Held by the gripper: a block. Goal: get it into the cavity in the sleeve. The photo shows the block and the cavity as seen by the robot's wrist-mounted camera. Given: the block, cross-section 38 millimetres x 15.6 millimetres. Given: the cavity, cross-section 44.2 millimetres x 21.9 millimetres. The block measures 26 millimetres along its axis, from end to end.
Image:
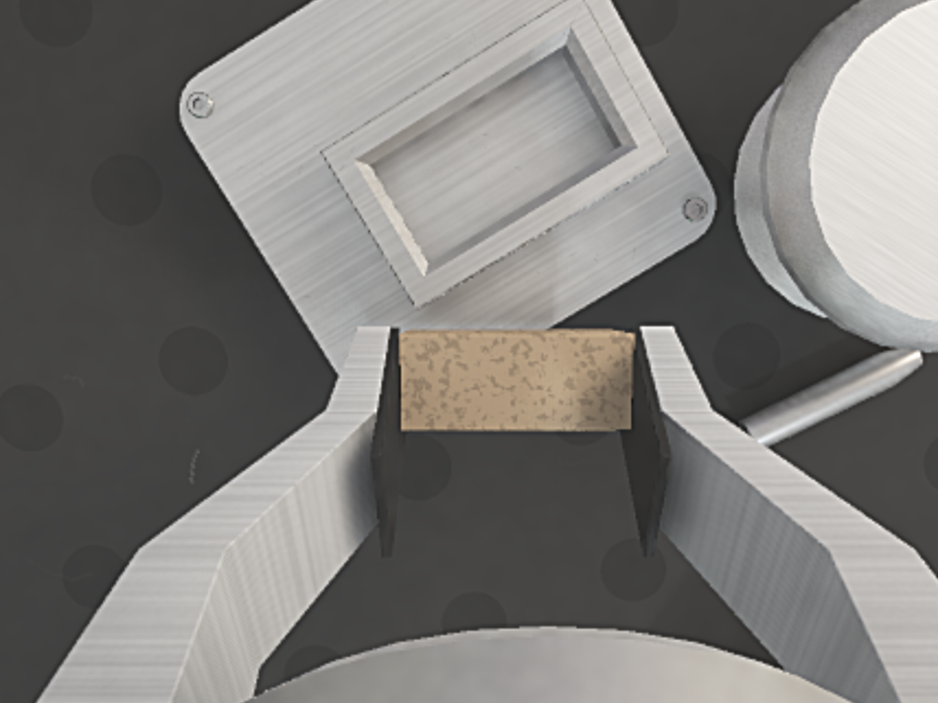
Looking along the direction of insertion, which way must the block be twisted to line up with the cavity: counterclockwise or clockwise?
counterclockwise
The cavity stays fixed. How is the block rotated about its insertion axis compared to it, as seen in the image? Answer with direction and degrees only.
clockwise 31 degrees
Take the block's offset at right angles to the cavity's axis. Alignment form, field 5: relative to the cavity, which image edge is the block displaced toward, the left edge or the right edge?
Right edge
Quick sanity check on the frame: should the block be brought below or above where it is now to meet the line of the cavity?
Above
